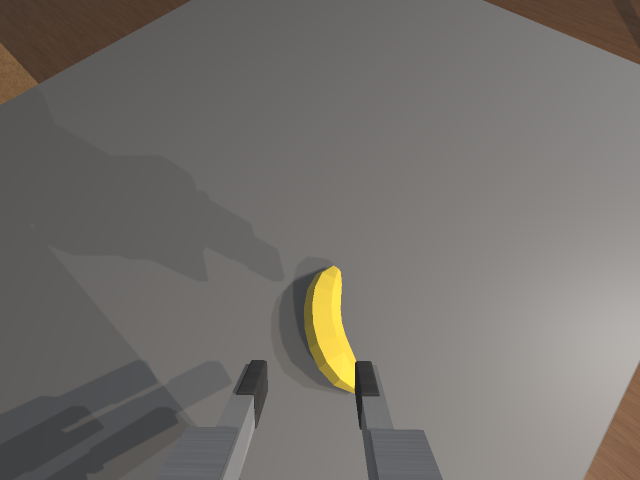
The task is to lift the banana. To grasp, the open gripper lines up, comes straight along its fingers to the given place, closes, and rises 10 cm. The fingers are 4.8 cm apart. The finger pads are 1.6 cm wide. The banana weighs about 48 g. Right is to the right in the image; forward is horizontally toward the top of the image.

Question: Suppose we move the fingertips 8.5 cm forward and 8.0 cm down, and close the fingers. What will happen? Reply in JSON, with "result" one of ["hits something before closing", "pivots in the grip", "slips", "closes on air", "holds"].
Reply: {"result": "holds"}

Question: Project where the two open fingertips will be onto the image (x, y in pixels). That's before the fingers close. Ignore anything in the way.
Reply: (290, 278) and (343, 278)
